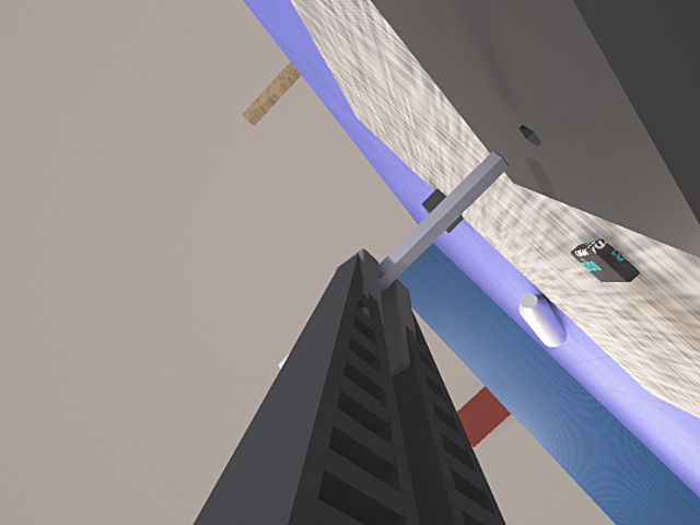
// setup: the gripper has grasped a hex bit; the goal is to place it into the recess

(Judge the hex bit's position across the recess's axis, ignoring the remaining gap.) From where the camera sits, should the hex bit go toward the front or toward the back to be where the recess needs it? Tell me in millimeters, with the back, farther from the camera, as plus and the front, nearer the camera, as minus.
-3.3 mm
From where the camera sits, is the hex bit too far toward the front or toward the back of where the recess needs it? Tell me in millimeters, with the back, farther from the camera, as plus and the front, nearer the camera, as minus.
+3.3 mm
